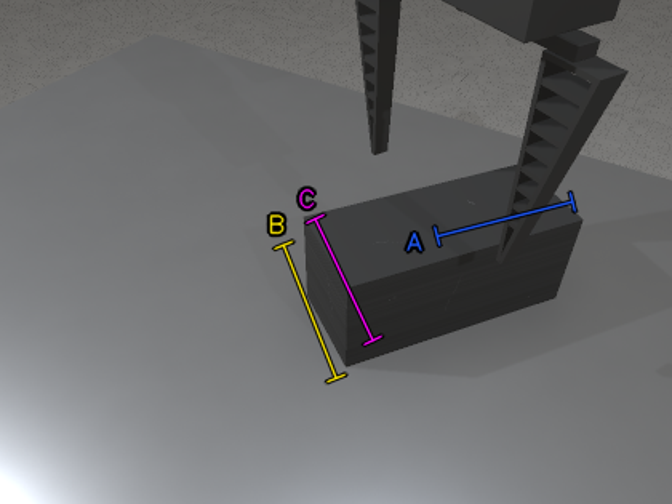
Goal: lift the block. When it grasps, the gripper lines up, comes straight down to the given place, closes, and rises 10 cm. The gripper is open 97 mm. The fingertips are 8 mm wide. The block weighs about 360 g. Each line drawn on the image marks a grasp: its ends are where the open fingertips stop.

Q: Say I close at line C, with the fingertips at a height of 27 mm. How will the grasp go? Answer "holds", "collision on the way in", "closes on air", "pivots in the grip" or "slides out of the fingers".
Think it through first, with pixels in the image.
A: Open fingertips: (315, 218) and (372, 340)
Way in: clear.
The fingers overlap it by 29 mm from their tips.
Width at the pads: 55 mm
Once gripped, the pads press on it head-on.
Weight: about 360 g
Center of mass: (437, 259), 53 mm horizontally from the middle of where it's gripped
The pads can hold that.
Answer: holds
